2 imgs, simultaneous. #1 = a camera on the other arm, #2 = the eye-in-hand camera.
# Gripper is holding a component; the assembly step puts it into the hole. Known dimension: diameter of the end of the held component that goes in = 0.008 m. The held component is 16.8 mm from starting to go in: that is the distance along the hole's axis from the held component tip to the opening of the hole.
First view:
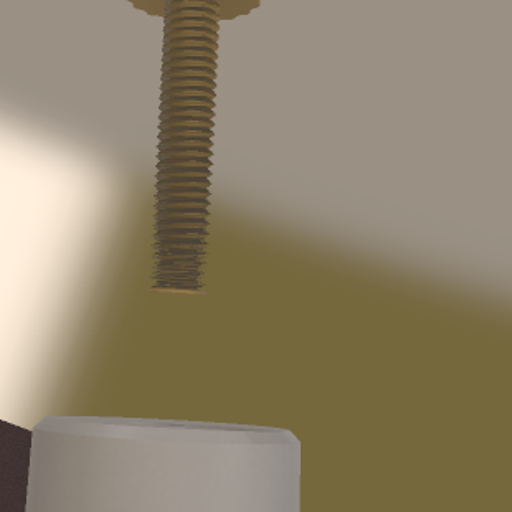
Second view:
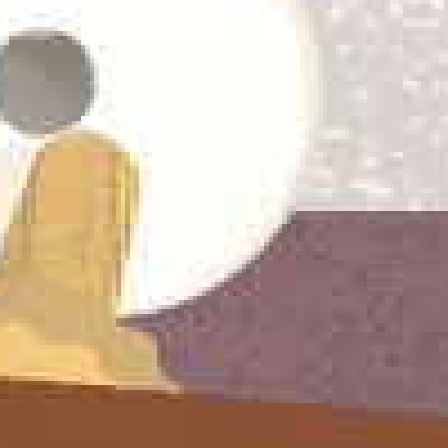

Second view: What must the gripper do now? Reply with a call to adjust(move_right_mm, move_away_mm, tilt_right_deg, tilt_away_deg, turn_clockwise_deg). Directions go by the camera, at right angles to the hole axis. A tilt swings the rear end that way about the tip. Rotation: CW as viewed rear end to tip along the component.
adjust(-2.3, -2.6, 8, 0, 0)
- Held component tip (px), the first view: [177, 293]
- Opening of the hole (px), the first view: [152, 423]
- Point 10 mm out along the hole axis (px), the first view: [156, 342]
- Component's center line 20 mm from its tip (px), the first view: [185, 146]
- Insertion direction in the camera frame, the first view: [-0.05, 0.97, -0.23]
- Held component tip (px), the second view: [84, 183]
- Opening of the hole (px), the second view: [42, 82]
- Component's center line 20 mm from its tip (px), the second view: [53, 294]
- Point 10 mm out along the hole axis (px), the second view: [45, 120]
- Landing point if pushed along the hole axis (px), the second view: [75, 112]
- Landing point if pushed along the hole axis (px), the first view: [171, 423]
